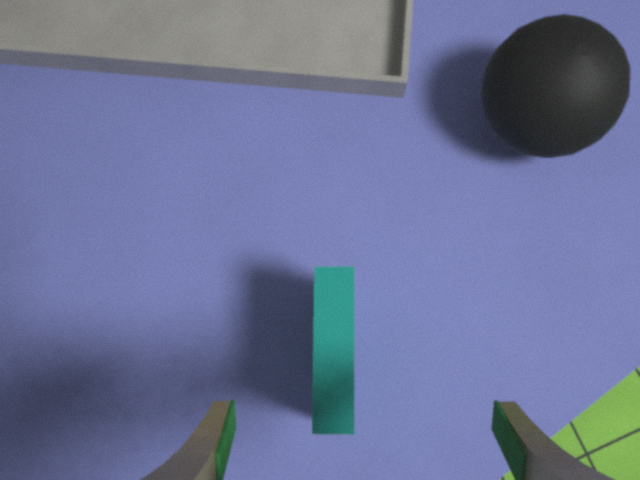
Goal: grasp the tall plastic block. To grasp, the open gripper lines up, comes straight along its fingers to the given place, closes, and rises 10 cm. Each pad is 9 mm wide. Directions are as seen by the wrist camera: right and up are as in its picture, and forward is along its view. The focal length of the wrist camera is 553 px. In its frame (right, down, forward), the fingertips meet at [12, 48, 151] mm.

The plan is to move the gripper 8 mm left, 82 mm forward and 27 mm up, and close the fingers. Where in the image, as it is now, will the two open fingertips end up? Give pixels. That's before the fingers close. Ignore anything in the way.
[246, 288] and [412, 288]

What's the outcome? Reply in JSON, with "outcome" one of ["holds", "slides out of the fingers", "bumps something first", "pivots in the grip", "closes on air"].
{"outcome": "holds"}

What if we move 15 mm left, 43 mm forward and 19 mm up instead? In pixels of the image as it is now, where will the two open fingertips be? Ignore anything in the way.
[211, 320] and [411, 320]

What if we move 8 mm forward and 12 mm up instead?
[240, 365] and [483, 365]
